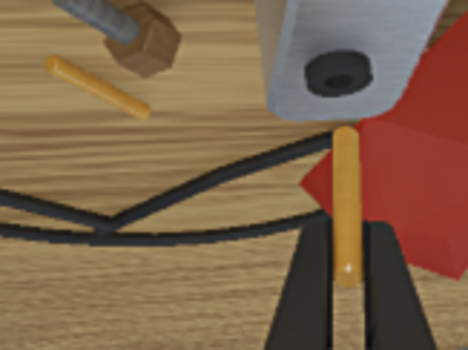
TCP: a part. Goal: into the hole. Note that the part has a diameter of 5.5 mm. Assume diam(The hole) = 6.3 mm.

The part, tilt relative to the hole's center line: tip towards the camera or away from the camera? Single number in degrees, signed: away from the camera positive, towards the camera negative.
+30

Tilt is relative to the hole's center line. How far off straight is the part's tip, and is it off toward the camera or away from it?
30°, away from the camera

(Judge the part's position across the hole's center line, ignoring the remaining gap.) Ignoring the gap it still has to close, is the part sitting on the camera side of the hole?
No

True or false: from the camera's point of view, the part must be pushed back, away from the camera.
False

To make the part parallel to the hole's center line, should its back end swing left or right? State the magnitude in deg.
right, 4 degrees

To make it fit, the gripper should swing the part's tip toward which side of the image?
Left
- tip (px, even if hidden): (345, 135)
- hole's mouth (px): (339, 81)
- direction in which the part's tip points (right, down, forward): [0.01, -0.67, 0.74]
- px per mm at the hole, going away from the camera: 2.1
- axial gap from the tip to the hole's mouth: 1.14 cm
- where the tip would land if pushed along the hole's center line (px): (338, 87)
